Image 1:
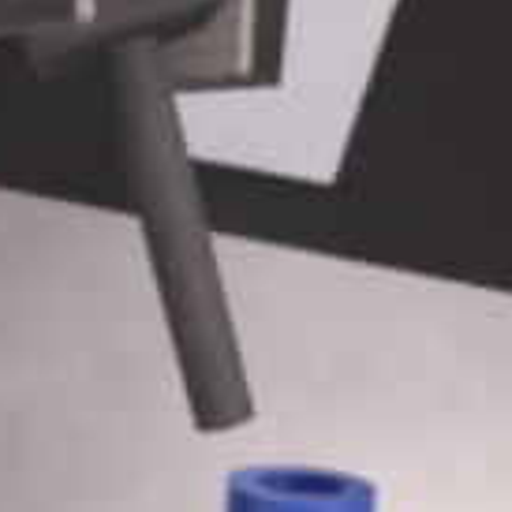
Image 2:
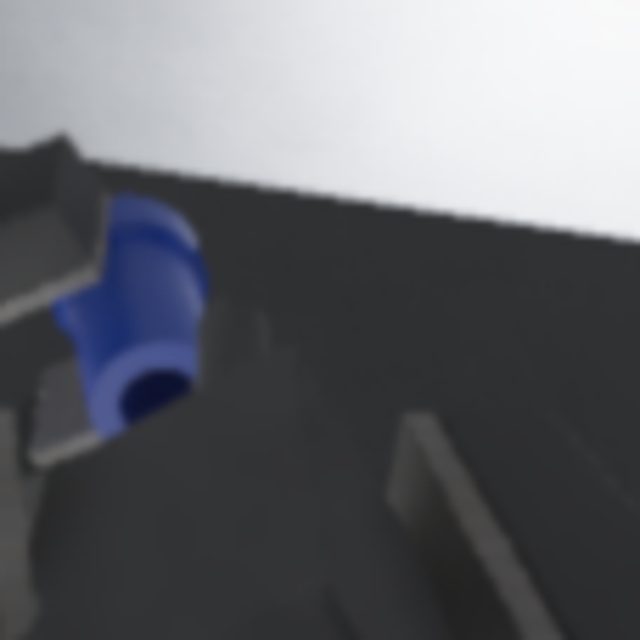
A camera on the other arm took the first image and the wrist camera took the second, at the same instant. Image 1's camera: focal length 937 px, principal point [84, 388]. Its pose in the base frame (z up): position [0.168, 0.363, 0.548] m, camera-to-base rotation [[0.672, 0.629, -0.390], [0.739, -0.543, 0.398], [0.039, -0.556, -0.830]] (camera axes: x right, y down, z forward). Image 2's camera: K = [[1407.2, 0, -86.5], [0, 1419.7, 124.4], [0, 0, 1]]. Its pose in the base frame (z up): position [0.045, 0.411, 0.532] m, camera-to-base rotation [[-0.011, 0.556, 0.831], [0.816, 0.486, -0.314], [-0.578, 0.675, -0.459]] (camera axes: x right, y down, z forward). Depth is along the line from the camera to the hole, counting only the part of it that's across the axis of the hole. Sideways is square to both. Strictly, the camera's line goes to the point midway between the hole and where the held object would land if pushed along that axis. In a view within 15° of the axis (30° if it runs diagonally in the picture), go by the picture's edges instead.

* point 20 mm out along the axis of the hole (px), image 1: [317, 231]
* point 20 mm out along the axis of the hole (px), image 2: [207, 569]
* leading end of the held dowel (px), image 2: [232, 329]
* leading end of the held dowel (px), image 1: [225, 421]
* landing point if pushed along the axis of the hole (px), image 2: [224, 308]
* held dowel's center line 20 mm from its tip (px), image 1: [167, 201]
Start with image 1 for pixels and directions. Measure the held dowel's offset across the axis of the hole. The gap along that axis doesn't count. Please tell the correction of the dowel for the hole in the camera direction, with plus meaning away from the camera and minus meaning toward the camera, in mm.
-7.8 mm
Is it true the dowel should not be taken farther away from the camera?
Yes
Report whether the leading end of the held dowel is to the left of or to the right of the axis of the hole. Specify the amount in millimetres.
6.6 mm left
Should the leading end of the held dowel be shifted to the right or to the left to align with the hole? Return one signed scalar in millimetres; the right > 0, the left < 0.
+6.6
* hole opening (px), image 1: [300, 483]
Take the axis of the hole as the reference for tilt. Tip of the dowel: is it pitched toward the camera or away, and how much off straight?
Away, 6°
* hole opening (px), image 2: [161, 403]
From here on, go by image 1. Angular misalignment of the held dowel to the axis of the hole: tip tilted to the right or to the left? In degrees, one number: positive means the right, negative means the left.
+17
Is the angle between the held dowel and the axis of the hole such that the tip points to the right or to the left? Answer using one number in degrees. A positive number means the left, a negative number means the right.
-17
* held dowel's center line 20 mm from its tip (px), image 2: [235, 428]
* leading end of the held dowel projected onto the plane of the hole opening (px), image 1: [223, 455]
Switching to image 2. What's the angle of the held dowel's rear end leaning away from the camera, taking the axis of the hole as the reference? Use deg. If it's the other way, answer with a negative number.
-16
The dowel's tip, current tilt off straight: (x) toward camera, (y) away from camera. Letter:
y
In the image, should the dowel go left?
Yes
